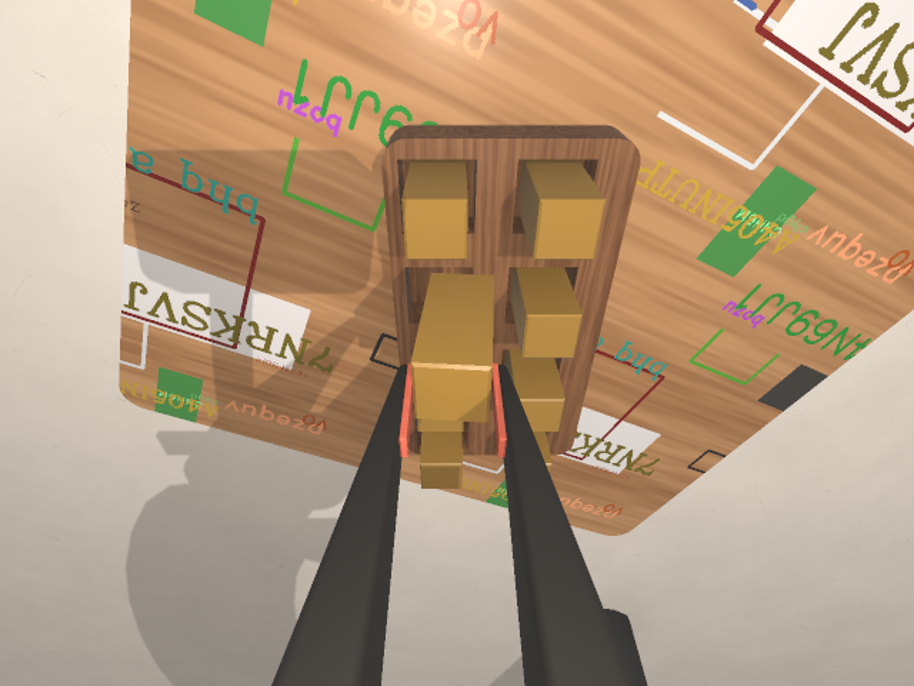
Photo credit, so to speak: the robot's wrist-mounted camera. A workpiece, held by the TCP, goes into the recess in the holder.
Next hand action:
Swing the workpiece's tail end 4° right, pivoting on its tip. Move the workpiece 8.3 mm left and 20.3 mm to the far side. Then guide it straight in.

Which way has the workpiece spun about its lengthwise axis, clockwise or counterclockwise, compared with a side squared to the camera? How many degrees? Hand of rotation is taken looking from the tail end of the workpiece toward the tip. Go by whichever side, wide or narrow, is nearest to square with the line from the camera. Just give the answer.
Counterclockwise, 5°

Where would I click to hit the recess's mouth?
(439, 296)

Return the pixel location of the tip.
(462, 299)

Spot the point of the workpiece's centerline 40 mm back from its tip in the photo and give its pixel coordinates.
(452, 381)

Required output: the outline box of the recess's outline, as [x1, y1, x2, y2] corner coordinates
[404, 267, 473, 323]

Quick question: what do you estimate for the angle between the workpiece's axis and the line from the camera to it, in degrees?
33°

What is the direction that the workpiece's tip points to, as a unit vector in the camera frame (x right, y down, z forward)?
[0.08, -0.62, 0.78]

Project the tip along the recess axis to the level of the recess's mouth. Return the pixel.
(460, 252)

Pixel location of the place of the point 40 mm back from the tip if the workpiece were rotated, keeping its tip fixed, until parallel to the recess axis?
(464, 380)

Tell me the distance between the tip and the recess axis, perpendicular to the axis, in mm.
22.0 mm
